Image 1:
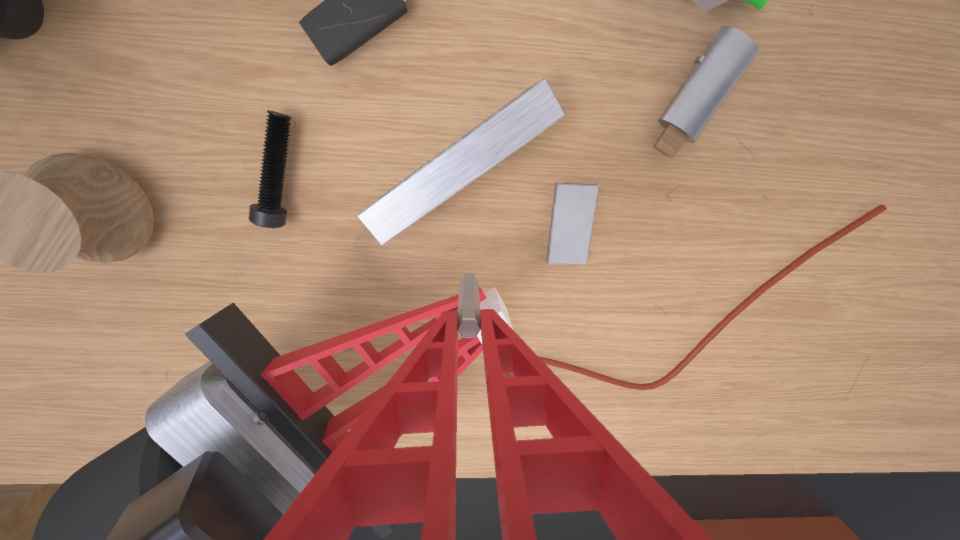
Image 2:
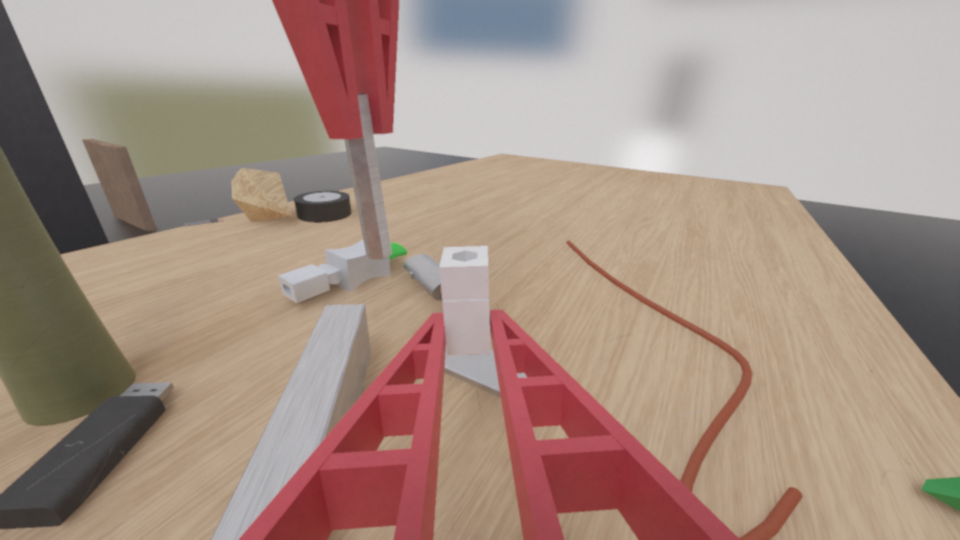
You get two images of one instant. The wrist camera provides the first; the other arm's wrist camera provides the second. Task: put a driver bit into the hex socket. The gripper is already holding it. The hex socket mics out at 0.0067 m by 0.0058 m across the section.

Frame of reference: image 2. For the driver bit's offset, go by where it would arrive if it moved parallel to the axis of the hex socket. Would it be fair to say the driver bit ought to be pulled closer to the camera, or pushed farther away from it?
pulled

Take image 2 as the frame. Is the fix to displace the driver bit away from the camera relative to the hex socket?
No

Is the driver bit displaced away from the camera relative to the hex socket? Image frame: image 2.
Yes

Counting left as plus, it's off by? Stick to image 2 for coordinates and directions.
19 mm

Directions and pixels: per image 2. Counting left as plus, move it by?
-19 mm

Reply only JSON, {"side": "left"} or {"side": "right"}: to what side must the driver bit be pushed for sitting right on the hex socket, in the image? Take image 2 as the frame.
{"side": "right"}
